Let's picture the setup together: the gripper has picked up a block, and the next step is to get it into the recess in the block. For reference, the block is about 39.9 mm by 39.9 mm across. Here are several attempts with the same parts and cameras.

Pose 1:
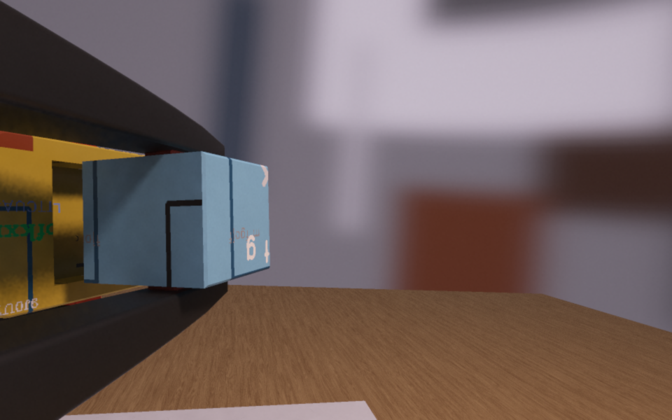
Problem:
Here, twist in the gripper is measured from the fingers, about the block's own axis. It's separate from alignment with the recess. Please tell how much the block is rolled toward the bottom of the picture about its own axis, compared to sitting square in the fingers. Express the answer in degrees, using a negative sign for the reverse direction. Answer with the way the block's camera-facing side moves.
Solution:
0
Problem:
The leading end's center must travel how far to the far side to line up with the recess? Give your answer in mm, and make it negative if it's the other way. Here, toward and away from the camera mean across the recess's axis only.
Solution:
0.0
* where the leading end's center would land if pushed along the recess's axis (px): [108, 221]
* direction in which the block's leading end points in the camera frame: [-0.95, 0.02, 0.31]

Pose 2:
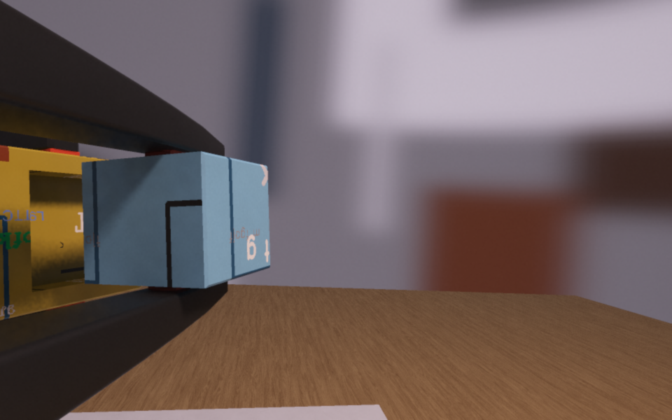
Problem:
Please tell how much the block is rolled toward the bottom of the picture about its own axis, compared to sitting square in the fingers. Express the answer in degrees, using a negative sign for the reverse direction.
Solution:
0
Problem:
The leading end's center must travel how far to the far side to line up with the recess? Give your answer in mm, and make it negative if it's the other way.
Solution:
-1.4
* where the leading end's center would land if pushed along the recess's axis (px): [93, 222]
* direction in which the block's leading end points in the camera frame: [-0.95, 0.03, 0.31]

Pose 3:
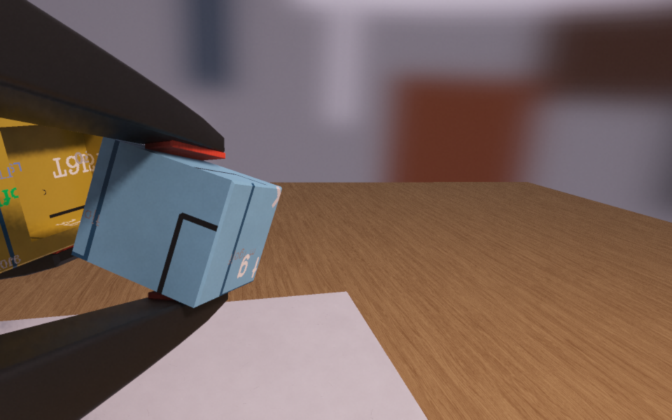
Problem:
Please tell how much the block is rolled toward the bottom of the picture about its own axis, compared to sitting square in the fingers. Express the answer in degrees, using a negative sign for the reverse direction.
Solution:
1
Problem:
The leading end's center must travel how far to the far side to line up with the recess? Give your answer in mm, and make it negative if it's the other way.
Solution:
5.4
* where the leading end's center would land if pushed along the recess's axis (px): [57, 195]
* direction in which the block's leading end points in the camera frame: [-0.93, -0.32, 0.20]

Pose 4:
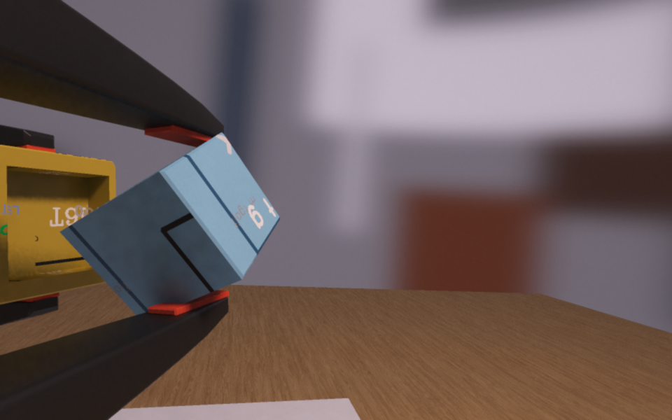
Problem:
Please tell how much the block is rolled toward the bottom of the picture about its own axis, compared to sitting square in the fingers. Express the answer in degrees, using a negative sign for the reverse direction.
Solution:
29
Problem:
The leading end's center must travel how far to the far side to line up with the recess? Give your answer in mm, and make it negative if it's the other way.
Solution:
-1.3
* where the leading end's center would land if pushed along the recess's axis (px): [67, 247]
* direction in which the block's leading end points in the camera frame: [-0.85, 0.38, 0.36]

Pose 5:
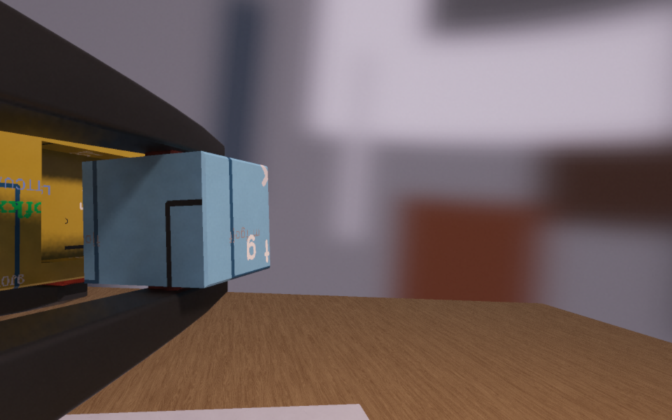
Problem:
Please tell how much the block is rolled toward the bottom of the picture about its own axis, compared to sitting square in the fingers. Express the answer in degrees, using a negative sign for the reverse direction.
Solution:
0
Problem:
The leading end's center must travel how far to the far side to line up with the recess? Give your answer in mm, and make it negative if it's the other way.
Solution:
0.9
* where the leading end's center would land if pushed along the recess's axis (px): [95, 221]
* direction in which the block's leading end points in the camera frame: [-0.95, 0.03, 0.31]

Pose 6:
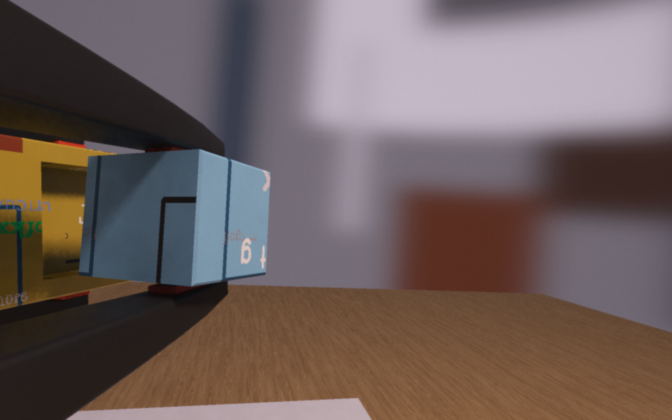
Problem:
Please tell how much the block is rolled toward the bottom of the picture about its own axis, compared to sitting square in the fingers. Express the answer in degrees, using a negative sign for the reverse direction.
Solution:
-4
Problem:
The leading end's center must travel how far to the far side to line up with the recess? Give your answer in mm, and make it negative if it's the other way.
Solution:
2.2
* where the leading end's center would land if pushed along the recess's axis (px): [91, 219]
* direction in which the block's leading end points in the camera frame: [-0.93, -0.01, 0.36]
